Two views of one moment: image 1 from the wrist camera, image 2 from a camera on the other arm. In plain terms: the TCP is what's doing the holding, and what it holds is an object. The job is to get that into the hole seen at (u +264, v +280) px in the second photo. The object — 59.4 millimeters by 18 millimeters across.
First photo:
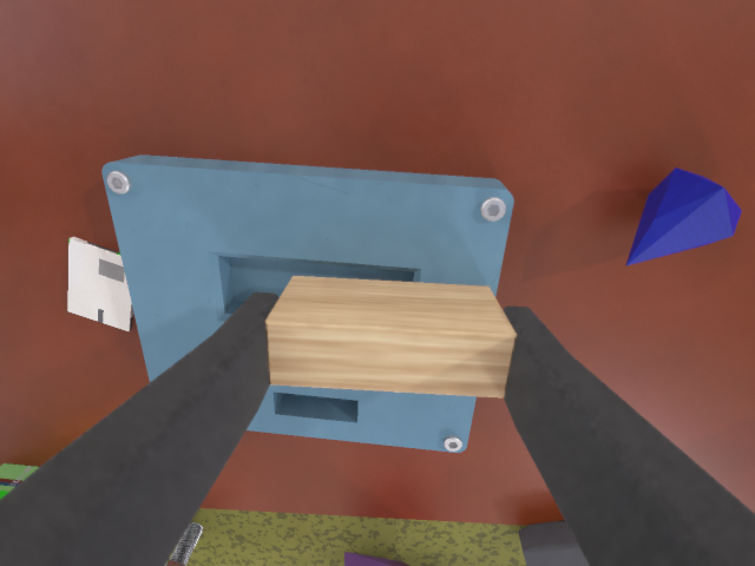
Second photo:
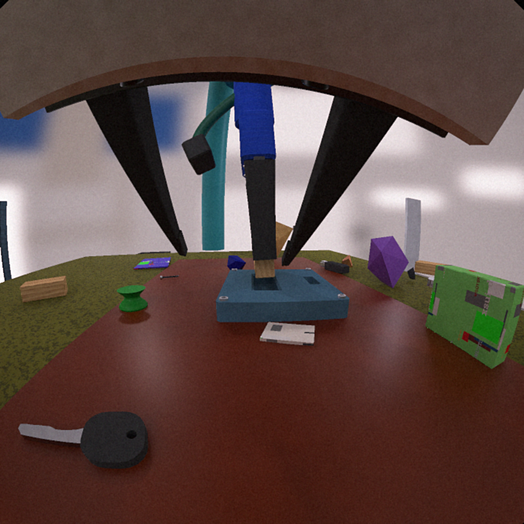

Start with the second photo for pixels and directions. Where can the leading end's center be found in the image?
(263, 273)
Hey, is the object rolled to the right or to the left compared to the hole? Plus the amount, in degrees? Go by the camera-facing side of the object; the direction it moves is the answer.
0°
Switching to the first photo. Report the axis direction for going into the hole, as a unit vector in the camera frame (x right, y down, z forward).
[0.09, -0.42, 0.90]
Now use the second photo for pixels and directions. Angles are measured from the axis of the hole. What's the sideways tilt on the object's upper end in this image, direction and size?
Left, 4°
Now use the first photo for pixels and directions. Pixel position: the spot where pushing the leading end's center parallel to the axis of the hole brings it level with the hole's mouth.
(389, 303)
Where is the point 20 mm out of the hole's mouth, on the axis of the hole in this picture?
(297, 329)
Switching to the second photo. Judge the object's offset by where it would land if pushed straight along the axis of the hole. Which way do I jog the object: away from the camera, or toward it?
toward
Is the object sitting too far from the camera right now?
Yes
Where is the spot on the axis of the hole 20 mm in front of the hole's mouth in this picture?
(264, 260)
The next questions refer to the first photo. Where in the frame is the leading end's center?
(389, 306)
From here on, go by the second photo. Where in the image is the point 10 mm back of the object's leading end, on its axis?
(262, 263)
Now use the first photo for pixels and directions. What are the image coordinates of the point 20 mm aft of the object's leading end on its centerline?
(388, 338)
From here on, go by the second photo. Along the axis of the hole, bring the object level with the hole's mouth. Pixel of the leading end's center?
(263, 275)
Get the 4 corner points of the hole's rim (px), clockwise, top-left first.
(253, 273), (272, 273), (279, 289), (254, 289)
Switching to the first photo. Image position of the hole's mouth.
(313, 296)
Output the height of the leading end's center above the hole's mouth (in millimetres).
2
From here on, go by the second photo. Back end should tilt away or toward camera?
toward
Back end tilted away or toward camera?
away
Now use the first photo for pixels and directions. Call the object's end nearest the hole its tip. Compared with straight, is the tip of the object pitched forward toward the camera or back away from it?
The tip is pitched back away from the camera.
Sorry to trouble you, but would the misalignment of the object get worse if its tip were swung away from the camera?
Yes
